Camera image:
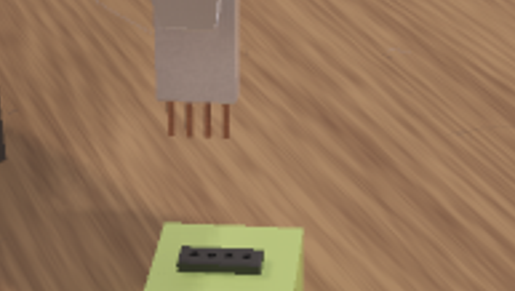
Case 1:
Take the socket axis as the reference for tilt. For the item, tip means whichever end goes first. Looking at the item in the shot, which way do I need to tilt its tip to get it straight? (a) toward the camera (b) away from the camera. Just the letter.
b

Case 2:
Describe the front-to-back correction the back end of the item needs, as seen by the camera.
Leaning toward the camera

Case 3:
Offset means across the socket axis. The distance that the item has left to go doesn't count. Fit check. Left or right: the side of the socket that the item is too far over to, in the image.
Left

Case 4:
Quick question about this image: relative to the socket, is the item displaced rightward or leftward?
It's displaced leftward.
